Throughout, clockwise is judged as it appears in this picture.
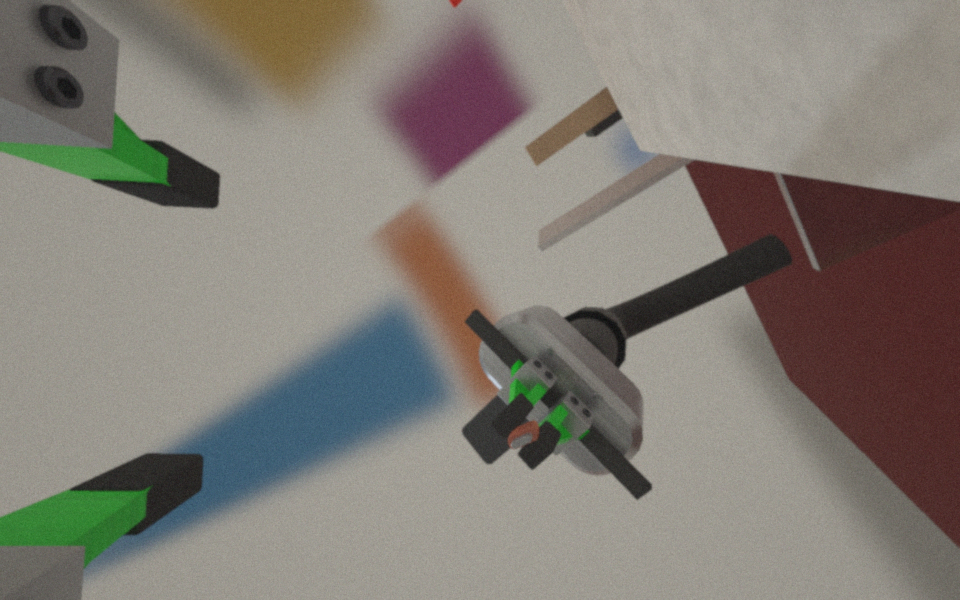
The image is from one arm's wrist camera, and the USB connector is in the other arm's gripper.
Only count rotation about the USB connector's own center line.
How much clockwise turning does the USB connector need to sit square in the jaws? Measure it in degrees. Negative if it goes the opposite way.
-20
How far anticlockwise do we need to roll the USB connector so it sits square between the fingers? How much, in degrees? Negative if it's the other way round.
20
